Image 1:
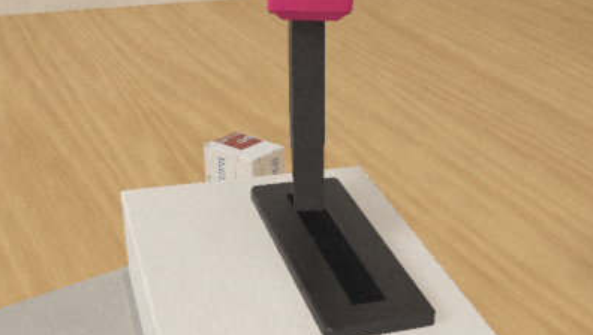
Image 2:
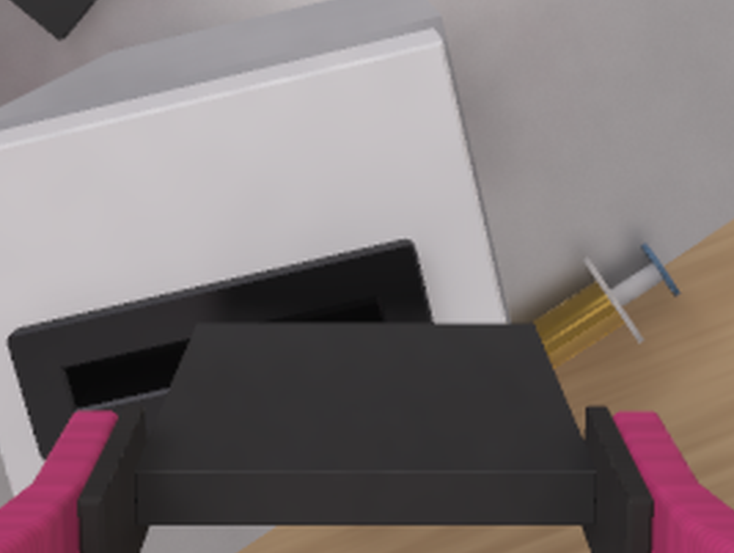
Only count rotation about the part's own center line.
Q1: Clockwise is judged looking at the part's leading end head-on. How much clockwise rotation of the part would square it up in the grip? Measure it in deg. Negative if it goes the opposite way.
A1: 0

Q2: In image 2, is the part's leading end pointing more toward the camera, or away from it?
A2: Away
